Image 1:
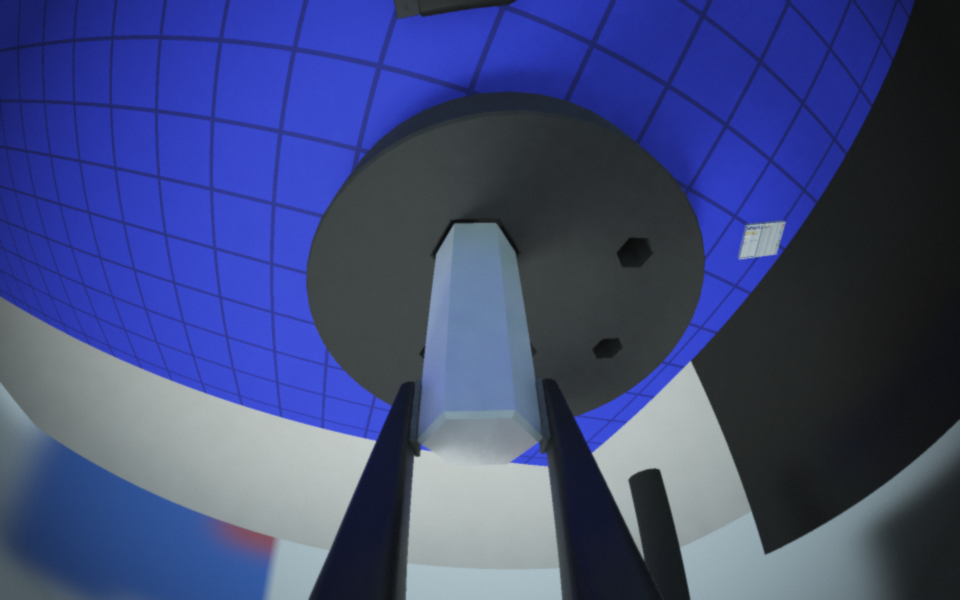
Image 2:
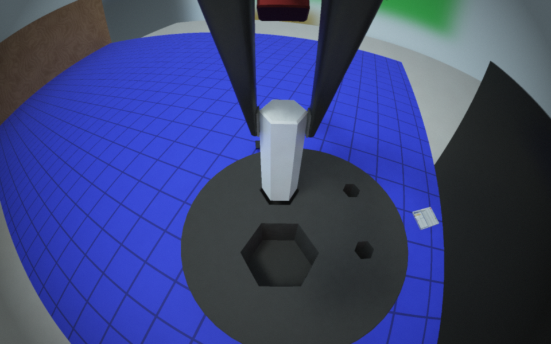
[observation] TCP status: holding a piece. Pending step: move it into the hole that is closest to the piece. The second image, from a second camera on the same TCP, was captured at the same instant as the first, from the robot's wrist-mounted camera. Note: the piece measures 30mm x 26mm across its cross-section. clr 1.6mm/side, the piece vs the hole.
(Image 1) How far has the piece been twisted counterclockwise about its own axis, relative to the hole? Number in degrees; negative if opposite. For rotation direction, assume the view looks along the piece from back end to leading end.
0
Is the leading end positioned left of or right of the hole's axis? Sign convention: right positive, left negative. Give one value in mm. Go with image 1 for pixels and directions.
0.0
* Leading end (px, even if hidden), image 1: (475, 251)
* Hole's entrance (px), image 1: (475, 253)
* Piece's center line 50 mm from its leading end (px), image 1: (477, 350)
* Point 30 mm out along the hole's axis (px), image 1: (477, 305)
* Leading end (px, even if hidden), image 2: (279, 188)
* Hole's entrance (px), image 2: (279, 190)
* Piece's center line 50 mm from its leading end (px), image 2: (281, 145)
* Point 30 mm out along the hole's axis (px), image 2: (280, 166)
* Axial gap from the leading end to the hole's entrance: 0.2 mm
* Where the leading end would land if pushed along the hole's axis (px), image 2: (279, 188)
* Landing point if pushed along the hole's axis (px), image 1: (475, 251)
